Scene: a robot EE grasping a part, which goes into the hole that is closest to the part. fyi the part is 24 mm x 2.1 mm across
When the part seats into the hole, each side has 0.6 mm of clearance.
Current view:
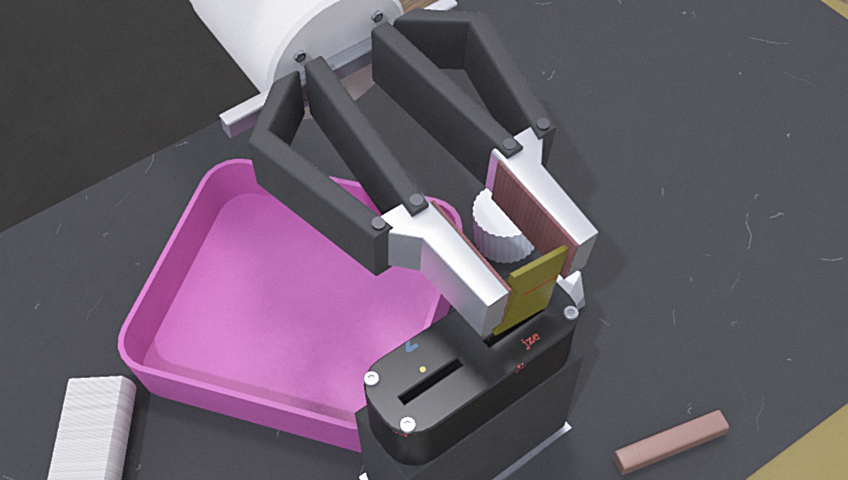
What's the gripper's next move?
Swing the part's rear end 7.1 degrees left and 7.0 degrees towards the camera, pivoting on its leading end. Move the part 1.8 mm left and 1.8 mm away from the camera. Then push it straight in.
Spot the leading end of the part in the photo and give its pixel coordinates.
(519, 318)
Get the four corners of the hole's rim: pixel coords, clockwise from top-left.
(483, 339), (537, 303), (543, 309), (489, 346)
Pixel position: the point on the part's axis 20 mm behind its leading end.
(532, 283)
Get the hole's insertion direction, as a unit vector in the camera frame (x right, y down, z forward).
[0.02, 0.58, 0.81]
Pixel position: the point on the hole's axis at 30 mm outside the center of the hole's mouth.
(519, 278)
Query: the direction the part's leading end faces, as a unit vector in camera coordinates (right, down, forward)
[-0.12, 0.65, 0.75]
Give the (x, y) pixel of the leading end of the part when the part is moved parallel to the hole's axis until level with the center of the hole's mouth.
(518, 329)
